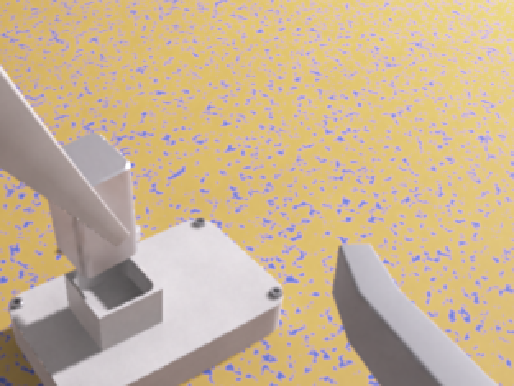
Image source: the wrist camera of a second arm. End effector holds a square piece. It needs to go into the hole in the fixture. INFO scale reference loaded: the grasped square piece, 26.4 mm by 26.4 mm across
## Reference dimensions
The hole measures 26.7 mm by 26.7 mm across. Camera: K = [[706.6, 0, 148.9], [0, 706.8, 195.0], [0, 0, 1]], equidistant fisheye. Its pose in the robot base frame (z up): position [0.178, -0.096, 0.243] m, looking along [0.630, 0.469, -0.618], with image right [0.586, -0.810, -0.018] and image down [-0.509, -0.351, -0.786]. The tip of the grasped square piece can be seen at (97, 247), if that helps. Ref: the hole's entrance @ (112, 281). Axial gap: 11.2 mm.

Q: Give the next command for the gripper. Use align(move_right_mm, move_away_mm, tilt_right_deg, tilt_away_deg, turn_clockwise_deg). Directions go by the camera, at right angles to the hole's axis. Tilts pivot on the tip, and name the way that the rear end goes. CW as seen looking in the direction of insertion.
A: align(5.1, -9.0, 2, 5, 2)
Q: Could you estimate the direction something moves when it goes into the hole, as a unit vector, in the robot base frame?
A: [0.00, 0.00, -1.00]
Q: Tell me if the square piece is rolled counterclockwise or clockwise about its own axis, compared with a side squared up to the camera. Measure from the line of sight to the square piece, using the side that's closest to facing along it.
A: counterclockwise
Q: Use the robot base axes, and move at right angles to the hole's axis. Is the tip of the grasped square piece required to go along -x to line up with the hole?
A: yes
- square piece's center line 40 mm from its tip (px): (85, 173)
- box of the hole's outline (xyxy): [68, 250, 157, 314]
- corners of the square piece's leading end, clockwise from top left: (55, 242), (106, 216), (139, 251), (86, 280)
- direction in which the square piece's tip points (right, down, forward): [0.05, 0.72, 0.69]
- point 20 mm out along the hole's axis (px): (109, 245)
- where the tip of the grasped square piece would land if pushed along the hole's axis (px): (98, 267)
